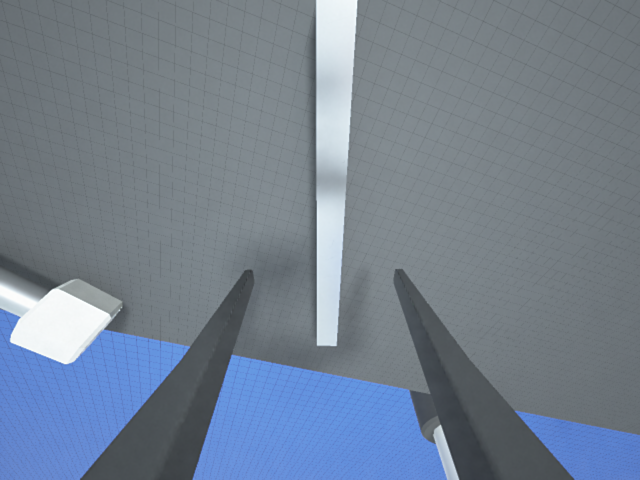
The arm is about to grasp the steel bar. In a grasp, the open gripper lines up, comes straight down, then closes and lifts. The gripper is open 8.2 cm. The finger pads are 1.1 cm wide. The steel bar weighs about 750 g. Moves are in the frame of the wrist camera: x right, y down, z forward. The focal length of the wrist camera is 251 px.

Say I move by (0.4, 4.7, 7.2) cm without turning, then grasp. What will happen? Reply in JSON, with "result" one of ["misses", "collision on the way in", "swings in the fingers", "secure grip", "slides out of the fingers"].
{"result": "swings in the fingers"}

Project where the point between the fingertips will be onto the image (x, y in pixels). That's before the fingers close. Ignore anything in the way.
(327, 316)

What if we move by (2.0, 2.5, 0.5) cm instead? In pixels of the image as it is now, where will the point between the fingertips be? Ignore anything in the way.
(357, 315)

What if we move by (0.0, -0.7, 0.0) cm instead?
(323, 262)
